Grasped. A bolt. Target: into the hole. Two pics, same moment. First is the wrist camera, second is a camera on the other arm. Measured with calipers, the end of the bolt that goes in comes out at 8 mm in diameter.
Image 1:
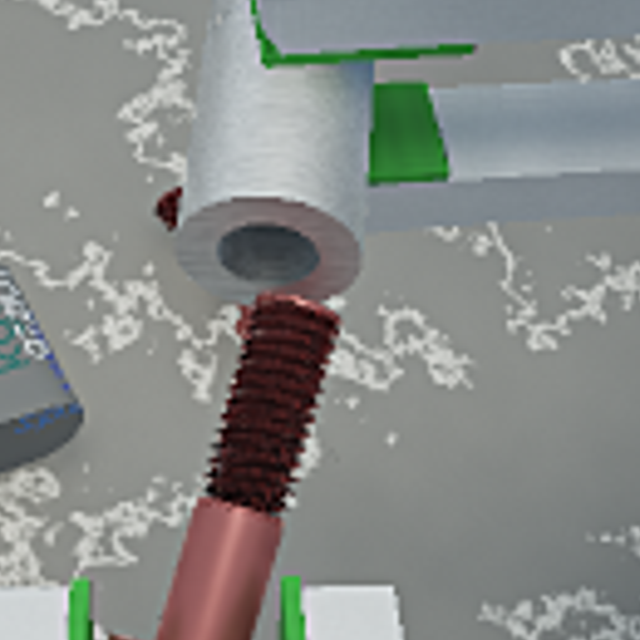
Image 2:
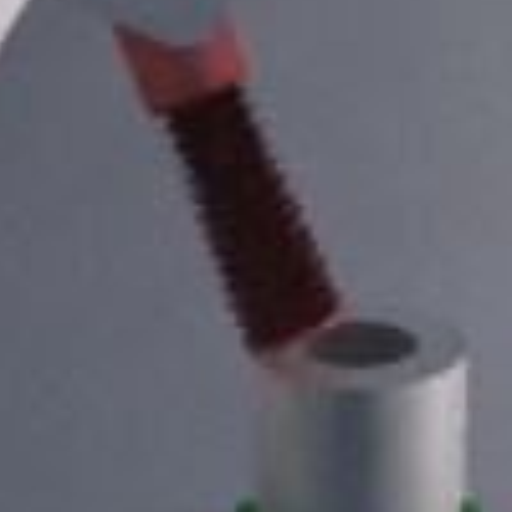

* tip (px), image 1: [299, 307]
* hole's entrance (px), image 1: [267, 255]
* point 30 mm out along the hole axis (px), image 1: [231, 588]
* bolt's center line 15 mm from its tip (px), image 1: [250, 478]
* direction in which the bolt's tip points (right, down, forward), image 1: [0.28, -0.96, 0.08]
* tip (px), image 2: [297, 333]
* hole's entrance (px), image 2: [358, 343]
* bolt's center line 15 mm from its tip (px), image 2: [215, 133]
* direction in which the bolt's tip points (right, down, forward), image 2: [0.37, 0.90, 0.23]
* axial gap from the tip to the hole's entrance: 2.0 mm
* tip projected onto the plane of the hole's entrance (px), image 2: [297, 360]
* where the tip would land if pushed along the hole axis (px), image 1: [301, 288]
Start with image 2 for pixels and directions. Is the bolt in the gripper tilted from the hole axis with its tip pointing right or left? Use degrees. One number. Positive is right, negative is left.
+21
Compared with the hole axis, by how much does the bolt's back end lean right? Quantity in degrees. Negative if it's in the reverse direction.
-21
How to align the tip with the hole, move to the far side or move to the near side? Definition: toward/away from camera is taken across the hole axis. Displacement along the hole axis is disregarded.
far side
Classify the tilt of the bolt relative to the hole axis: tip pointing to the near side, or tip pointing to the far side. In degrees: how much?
near side, 12°
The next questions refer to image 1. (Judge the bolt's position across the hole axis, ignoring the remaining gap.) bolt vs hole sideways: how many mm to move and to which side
3.1 mm, left
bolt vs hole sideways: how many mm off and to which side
3.1 mm, right
